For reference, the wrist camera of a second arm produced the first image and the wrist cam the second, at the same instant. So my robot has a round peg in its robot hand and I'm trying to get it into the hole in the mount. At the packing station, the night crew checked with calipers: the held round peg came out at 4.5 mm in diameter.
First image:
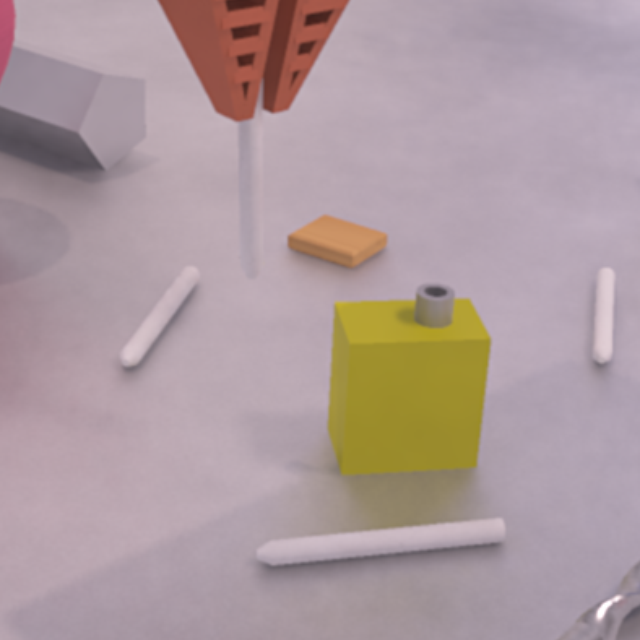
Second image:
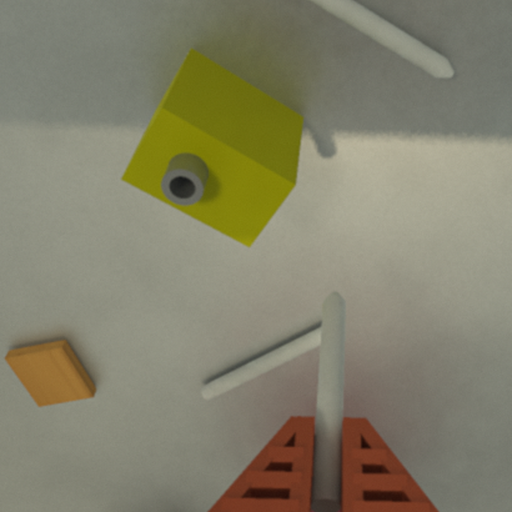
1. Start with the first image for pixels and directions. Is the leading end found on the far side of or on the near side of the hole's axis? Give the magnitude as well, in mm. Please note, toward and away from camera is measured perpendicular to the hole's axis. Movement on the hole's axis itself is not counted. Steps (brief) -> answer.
The first image: leading end at (251, 278), hole at (435, 291)
The second image: leading end at (334, 294), hole at (182, 187)
Let g be the gap along the axis, d the offset away from the first image's camera, and s the offset to the right in the first image
s ≈ -36.1 mm
In the first image it looks -0.7 mm out along the axis: 0.9 g + 0.44 d + 0.03 s = -0.7
In the second image it looks 9.6 mm out along the axis: 0.54 g + 0.78 d - 0.31 s = 9.6
Solving: g = 2.2 mm, d = -3.5 mm
Final answer: 3.5 mm to the near side
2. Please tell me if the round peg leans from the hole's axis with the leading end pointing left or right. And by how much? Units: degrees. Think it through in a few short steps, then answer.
Leading end at (251, 278)
30 mm back along its center line: (250, 128)
If it were straight, that would be at (255, 132)
The difference has a component of 6.3 px left
At about 5.44 px/mm, that's 6.3 / 5.44 = 1.2 mm
Its rear end leans asin(1.2 / 30) = 2° that way, so its leading end points right
Final answer: 2 deg right
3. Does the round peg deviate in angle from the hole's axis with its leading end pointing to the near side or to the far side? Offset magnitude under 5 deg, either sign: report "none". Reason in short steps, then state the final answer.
Leading end at (251, 278)
30 mm back along its center line: (250, 128)
If it were straight, that would be at (255, 132)
The difference has a component of 3.4 px to the far side
At about 1.93 px/mm, that's 3.4 / 1.93 = 1.8 mm
Its rear end leans asin(1.8 / 30) = 3° that way, so its leading end points to the near side
Final answer: none
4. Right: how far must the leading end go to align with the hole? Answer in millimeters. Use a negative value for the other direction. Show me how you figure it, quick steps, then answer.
Leading end at (251, 278), hole at (435, 291)
Gap along the axis ≈ 2.3 mm
Pushed straight in, it lands at (251, 288)
Its miss has a component of 183.8 px left
Scale that way ≈ 5.09 px/mm
Offset = 183.8 / 5.09 = 36.1 mm
Final answer: 36.1
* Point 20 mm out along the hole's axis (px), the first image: (444, 198)
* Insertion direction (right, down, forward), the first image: [-0.08, 0.88, 0.48]
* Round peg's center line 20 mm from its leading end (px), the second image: (331, 370)
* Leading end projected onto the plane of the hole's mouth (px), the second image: (335, 287)
